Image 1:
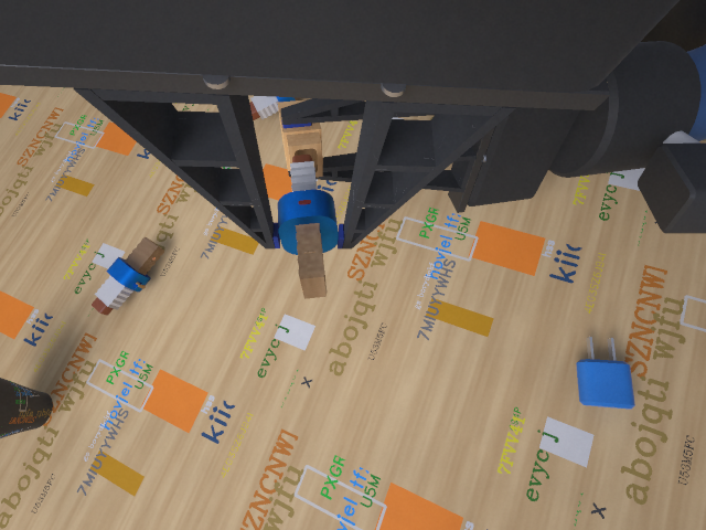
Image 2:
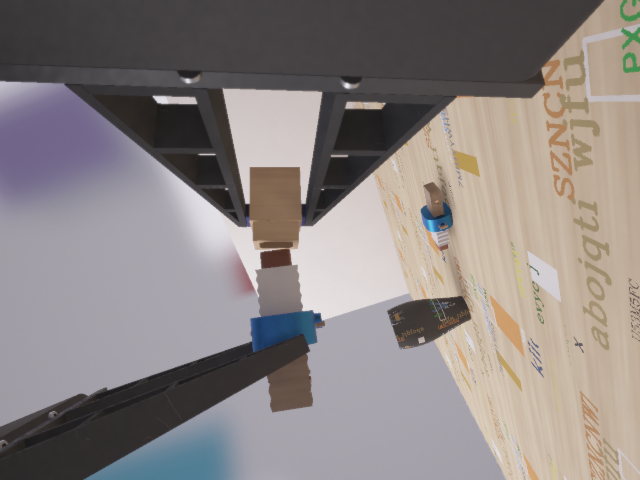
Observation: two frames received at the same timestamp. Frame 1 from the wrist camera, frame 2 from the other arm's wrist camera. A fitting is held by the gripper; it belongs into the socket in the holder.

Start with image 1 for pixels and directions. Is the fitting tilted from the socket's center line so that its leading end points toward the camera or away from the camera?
Toward
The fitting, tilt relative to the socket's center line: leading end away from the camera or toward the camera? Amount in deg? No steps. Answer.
Toward, 5°
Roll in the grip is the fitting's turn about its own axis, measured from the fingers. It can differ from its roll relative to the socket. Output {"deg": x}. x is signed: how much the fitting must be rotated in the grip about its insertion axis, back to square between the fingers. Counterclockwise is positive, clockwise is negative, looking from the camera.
{"deg": -5}
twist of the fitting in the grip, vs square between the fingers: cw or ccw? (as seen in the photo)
ccw
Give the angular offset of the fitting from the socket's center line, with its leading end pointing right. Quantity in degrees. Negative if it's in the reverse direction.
5
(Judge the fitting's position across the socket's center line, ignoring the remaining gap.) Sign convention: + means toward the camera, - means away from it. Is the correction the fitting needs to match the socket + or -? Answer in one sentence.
The correction is -.
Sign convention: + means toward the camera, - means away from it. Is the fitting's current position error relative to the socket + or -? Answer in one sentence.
The error is +.
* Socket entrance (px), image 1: (306, 162)
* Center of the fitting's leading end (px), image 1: (303, 165)
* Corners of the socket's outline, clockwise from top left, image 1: (294, 150), (316, 148), (317, 173), (296, 175)
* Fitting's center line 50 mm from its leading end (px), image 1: (310, 245)
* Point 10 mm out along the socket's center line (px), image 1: (309, 174)
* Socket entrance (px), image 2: (276, 245)
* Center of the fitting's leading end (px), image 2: (275, 251)
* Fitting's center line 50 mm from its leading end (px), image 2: (287, 357)
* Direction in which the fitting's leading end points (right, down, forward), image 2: [-0.13, -0.97, 0.19]
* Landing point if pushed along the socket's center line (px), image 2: (275, 246)
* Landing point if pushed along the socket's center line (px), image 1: (302, 161)
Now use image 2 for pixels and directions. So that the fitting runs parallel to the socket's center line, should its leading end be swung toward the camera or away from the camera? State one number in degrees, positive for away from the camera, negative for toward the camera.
4
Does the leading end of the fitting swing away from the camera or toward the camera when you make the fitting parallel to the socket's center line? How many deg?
Away, 4°
